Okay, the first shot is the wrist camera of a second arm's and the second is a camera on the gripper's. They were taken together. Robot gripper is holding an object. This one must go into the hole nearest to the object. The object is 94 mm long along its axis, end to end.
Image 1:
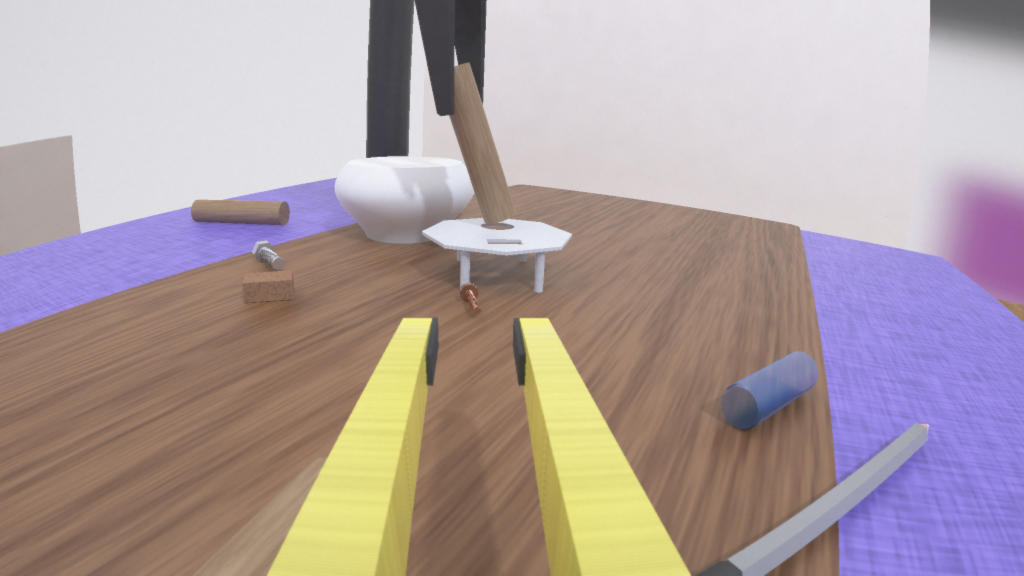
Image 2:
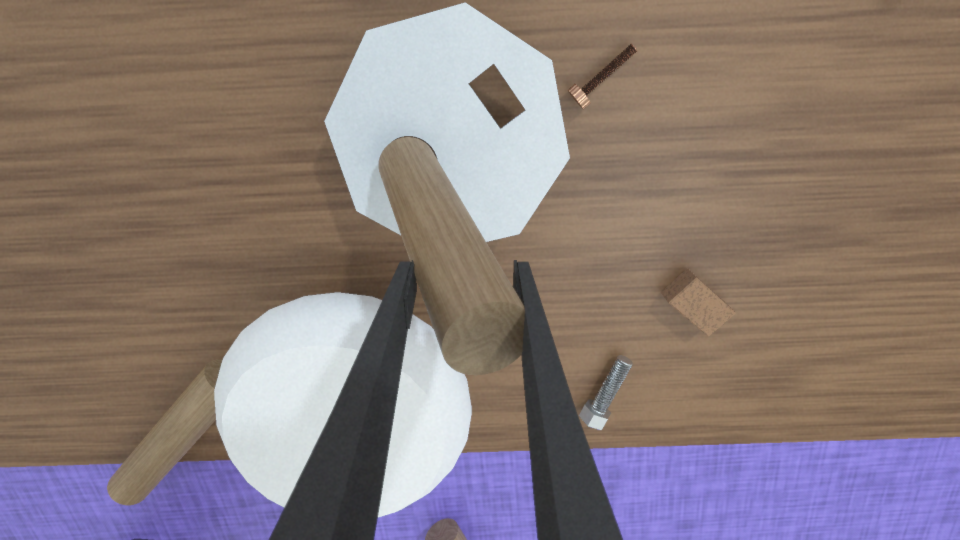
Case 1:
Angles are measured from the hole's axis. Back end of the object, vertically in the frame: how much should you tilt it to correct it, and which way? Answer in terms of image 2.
12°, up
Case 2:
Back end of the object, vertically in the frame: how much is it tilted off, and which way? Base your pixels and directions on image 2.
12°, down
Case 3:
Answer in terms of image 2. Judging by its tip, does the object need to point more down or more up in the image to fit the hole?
down
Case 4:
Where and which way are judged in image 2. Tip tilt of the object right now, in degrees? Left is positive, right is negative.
+17°
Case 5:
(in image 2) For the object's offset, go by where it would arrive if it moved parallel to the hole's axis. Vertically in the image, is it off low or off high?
High
